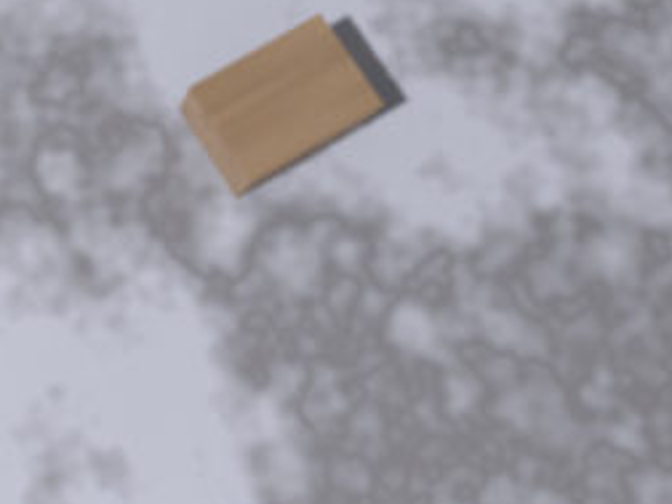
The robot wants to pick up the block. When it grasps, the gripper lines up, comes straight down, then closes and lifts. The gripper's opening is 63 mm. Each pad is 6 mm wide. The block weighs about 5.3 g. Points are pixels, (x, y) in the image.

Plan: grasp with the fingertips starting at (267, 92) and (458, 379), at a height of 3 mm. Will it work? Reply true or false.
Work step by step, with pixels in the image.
Way in: a finger hits the block at (269, 80).
Answer: false
